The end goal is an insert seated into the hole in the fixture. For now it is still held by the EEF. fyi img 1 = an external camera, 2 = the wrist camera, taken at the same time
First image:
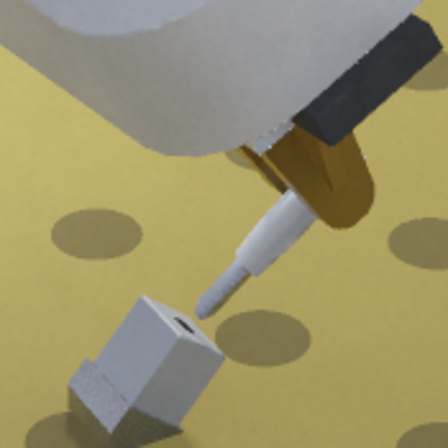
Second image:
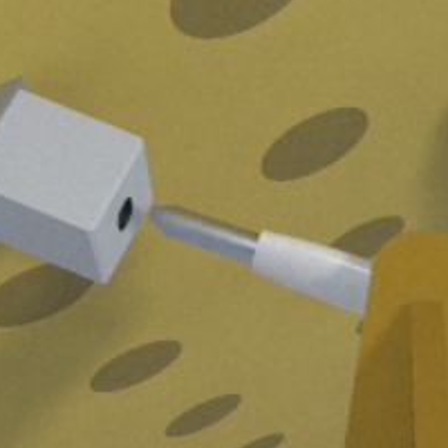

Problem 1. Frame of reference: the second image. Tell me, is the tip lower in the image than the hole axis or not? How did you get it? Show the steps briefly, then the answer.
Tip at (150, 213), hole at (125, 214)
Gap along the axis ≈ 2.2 mm
Pushed straight in, it lands at (130, 205)
Its miss has a component of 10.6 px up in the image
Scale that way ≈ 9.97 px/mm
Offset = 10.6 / 9.97 = 1.1 mm
Answer: no

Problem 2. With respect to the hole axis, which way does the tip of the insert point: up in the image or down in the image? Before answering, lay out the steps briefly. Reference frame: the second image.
Tip at (150, 213)
20 mm back along its center line: (339, 278)
If it were straight, that would be at (333, 288)
The difference has a component of 11.8 px up in the image
At about 10.02 px/mm, that's 11.8 / 10.02 = 1.2 mm
Its rear end leans asin(1.2 / 20) = 3° that way, so its tip points down in the image
Answer: down

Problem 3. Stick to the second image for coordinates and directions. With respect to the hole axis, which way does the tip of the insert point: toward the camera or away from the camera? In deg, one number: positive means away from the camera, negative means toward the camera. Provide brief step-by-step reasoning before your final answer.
Tip at (150, 213)
20 mm back along its center line: (339, 278)
If it were straight, that would be at (333, 288)
The difference has a component of 2.7 px away from the camera
At about 1.12 px/mm, that's 2.7 / 1.12 = 2.4 mm
Its rear end leans asin(2.4 / 20) = 7° that way, so its tip points toward the camera
Answer: -7

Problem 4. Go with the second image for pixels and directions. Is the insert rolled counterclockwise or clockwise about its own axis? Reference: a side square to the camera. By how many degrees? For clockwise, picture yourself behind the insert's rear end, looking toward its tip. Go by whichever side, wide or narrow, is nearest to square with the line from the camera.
clockwise, 27°
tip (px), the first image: (197, 316)
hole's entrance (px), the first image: (184, 325)
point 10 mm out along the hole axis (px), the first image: (220, 274)
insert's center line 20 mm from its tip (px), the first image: (283, 225)
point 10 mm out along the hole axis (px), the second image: (216, 251)
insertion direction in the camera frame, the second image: [-0.92, -0.37, 0.10]
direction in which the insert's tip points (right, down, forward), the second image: [-0.95, -0.33, -0.02]
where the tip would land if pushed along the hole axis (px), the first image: (189, 327)

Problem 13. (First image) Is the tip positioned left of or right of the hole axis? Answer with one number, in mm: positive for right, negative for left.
0.8

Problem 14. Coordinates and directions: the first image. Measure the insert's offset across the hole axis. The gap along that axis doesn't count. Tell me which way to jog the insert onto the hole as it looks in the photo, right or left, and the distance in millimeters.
Left, 0.8 millimeters
